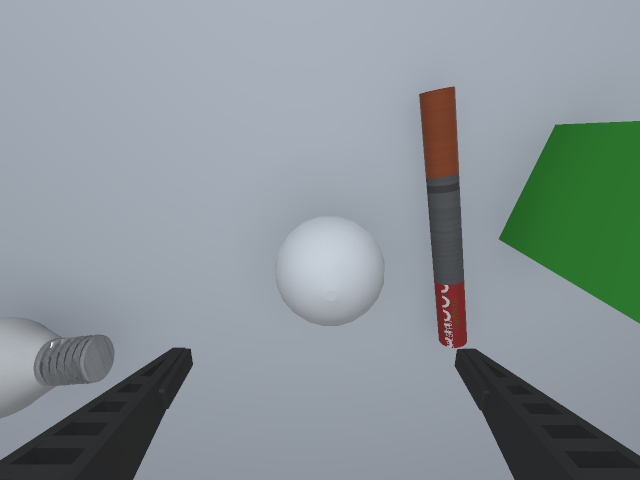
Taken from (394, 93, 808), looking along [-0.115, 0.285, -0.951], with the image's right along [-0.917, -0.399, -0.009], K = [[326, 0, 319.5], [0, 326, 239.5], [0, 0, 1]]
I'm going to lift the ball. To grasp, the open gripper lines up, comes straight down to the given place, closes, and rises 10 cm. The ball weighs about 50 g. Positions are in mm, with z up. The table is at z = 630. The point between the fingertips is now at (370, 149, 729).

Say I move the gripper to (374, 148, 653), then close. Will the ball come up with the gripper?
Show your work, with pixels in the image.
Open fingertips: (241, 255) and (391, 255)
Their height above the table: 23 mm
Way in: clear.
The fingers overlap it by 31 mm from their tips.
Width at the pads: 53 mm
Once gripped, the pads press on it about 10° from head-on.
Weight: about 50 g
Center of mass: (329, 270), 6 mm horizontally from the middle of where it's gripped
The pads can hold that.
Answer: Yes.

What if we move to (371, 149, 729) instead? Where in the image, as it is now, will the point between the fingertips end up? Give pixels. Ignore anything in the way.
(318, 354)

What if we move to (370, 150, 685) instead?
(321, 291)

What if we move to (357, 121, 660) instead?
(372, 226)
